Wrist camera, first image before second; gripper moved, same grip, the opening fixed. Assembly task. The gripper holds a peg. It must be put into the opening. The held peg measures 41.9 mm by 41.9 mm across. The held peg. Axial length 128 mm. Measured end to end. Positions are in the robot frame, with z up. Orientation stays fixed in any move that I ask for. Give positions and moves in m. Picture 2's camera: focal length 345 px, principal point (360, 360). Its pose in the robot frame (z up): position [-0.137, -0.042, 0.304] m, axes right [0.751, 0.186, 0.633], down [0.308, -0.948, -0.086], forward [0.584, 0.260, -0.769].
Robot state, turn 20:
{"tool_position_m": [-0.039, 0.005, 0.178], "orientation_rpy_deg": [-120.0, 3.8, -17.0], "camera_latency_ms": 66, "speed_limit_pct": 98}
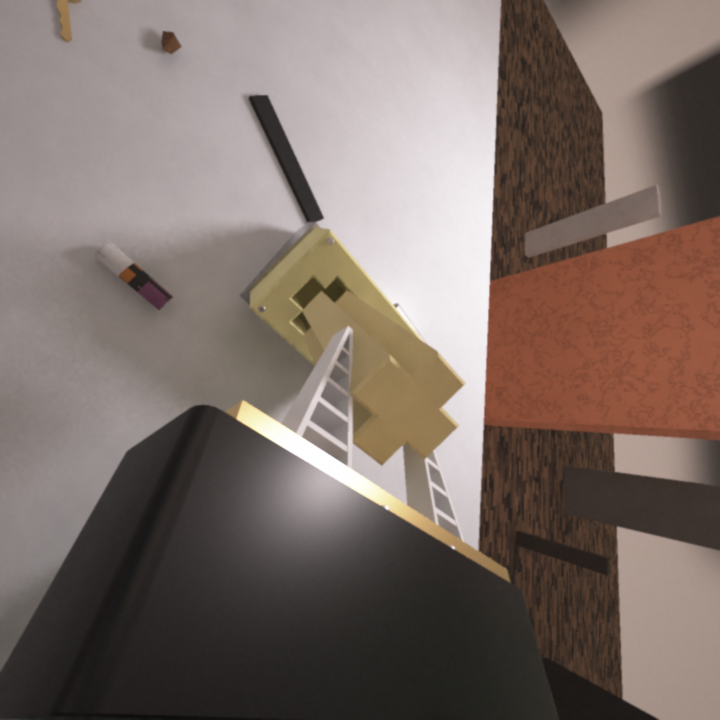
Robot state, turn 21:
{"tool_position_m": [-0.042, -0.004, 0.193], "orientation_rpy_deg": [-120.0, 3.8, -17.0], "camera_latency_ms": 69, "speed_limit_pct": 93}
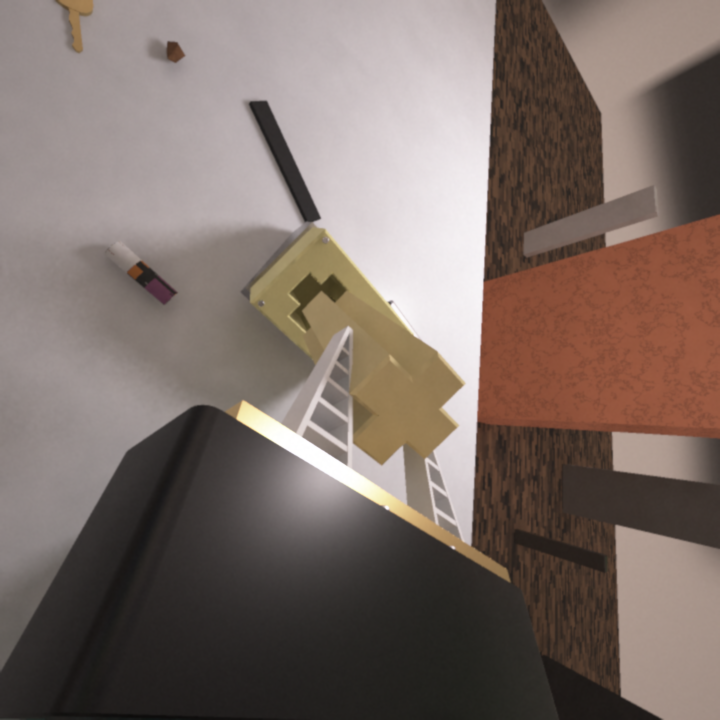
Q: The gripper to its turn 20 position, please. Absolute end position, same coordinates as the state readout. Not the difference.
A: [-0.039, 0.005, 0.178]

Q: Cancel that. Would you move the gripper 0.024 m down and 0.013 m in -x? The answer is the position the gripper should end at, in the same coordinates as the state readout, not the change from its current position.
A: [-0.055, -0.004, 0.169]

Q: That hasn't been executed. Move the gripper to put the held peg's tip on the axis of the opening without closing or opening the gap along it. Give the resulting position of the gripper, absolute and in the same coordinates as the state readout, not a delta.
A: [-0.046, -0.002, 0.193]
